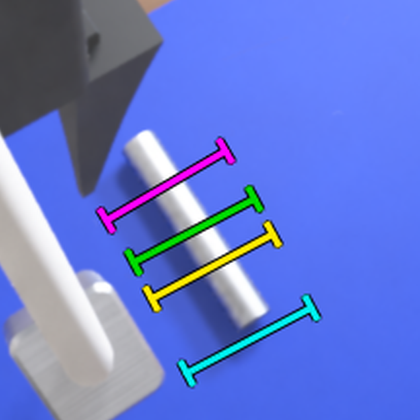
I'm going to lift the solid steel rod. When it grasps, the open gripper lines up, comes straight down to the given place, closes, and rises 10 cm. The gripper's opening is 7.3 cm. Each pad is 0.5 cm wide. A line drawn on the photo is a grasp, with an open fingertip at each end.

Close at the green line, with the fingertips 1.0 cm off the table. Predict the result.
It's held firmly, and lifts cleanly.
